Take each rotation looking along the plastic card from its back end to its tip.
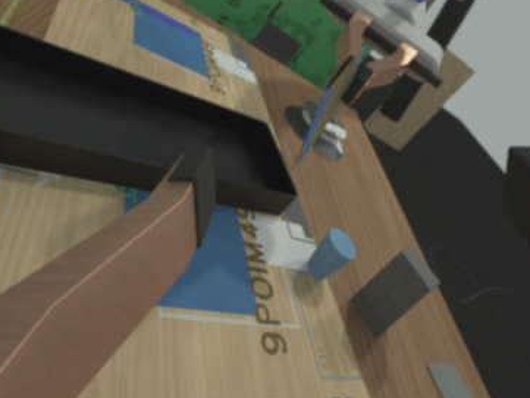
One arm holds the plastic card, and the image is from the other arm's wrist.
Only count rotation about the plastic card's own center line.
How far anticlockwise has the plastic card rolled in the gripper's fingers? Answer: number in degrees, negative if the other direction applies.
-12

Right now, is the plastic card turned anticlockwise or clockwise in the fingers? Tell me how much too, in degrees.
Clockwise, 12°
